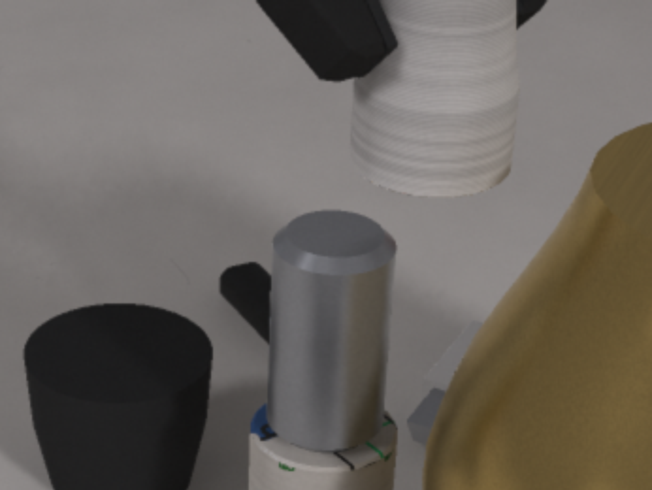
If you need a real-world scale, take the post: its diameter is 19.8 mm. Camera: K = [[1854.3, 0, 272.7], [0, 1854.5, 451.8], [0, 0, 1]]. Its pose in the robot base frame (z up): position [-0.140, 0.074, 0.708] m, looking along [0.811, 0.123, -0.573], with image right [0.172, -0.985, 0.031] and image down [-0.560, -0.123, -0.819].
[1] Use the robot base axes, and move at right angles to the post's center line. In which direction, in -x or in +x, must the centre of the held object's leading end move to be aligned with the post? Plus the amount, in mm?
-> -x, 8.3 mm

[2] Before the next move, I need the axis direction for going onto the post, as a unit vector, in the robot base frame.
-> [0.00, 0.00, -1.00]

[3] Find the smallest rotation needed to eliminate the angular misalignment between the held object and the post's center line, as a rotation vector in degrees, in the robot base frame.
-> [0, 0, 0]

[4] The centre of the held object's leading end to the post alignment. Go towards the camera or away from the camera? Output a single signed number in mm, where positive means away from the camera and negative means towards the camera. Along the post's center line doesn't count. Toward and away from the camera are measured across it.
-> -7.0

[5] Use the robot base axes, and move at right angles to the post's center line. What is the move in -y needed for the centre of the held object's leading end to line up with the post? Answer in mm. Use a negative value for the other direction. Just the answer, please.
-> -13.5

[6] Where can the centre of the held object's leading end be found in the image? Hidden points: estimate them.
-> (430, 161)

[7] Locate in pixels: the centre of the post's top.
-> (335, 233)

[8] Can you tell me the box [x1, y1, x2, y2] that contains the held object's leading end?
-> [349, 126, 510, 198]

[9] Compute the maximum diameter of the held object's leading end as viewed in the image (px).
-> 161 px

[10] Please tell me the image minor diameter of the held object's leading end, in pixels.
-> 71 px

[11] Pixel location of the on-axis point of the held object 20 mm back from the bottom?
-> (440, 42)

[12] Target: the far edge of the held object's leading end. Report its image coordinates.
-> (430, 127)

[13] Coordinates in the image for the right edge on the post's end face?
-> (384, 236)

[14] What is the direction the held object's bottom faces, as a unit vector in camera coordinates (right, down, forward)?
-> [-0.03, 0.82, 0.57]

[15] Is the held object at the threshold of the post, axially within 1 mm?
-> no

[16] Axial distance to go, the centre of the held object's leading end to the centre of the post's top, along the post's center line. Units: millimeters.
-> 10.2 mm

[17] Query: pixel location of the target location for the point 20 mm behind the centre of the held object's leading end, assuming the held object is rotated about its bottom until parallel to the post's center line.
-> (440, 42)

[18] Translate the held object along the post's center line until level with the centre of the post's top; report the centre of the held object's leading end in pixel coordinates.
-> (425, 218)
